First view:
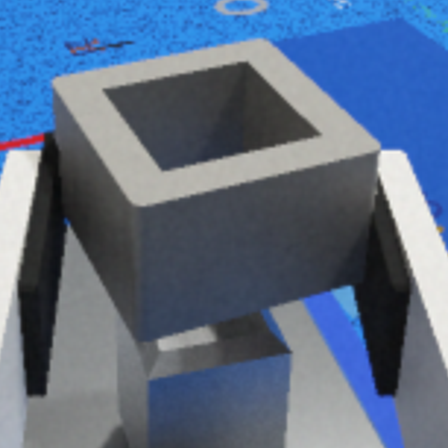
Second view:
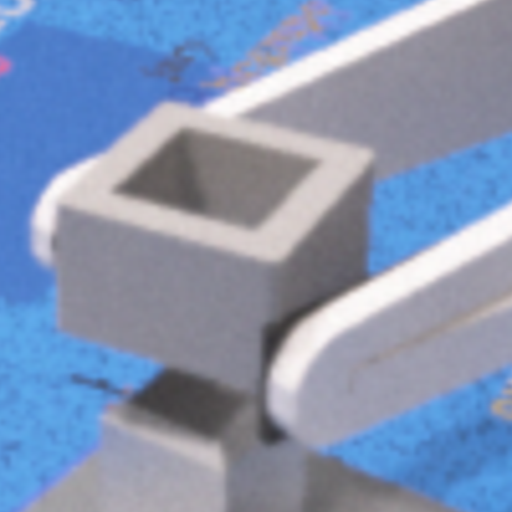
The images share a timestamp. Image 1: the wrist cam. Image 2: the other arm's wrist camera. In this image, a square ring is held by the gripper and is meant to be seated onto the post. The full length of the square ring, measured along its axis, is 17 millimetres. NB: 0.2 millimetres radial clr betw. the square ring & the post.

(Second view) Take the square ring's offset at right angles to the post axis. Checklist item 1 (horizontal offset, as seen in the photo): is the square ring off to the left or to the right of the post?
Right

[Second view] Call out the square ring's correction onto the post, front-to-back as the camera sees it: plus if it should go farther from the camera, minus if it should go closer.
-1.6 mm

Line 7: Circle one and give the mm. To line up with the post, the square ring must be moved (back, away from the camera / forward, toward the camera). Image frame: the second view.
Forward, toward the camera, 1.6 mm

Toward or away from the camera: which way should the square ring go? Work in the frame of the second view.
Toward the camera

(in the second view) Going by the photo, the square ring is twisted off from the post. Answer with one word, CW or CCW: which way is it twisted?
CCW

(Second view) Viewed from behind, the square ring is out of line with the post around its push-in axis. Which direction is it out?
Counterclockwise

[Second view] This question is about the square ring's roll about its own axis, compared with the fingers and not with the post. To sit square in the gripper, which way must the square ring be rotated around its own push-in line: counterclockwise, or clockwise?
It must be rotated clockwise, by 22 degrees.

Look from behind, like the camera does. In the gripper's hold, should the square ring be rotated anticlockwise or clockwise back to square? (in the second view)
It should be rotated clockwise by 22 degrees.
